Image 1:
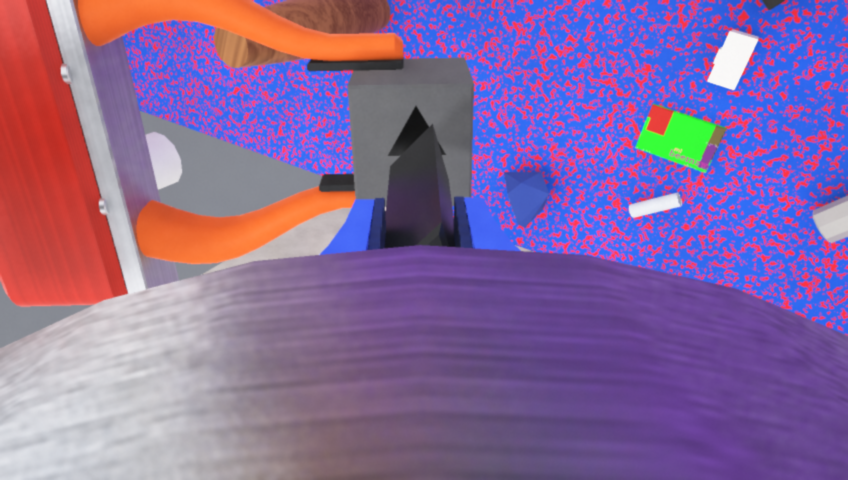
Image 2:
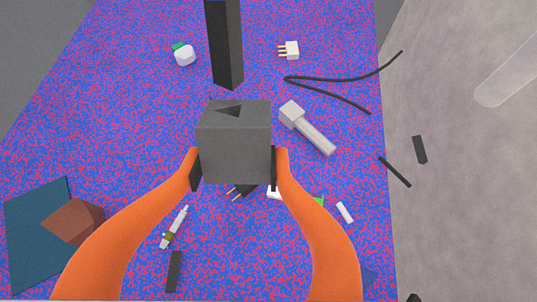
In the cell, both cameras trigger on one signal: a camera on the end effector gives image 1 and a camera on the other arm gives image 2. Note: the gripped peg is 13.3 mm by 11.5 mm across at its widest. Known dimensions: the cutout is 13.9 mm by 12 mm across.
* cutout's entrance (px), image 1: (416, 139)
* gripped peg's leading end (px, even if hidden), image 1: (423, 155)
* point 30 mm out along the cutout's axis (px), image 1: (417, 189)
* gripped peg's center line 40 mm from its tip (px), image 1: (427, 240)
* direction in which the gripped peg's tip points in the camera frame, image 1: [-0.01, -0.46, 0.89]
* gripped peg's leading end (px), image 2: (230, 86)
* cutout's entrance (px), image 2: (231, 110)
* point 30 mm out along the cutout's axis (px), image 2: (224, 36)
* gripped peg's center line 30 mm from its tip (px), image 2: (223, 4)
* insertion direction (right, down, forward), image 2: [0.00, 0.84, 0.55]
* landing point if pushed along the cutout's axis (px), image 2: (232, 109)
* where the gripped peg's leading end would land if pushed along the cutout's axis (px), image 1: (423, 140)
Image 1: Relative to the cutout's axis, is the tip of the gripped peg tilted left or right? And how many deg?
0°
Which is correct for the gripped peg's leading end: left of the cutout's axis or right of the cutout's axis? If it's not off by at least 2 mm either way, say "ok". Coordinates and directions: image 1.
ok
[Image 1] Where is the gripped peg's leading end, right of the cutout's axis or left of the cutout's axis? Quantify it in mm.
right, 2 mm
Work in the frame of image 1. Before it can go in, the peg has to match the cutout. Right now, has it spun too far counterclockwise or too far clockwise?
clockwise
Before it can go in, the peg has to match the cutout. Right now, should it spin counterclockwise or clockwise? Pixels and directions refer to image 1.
counterclockwise
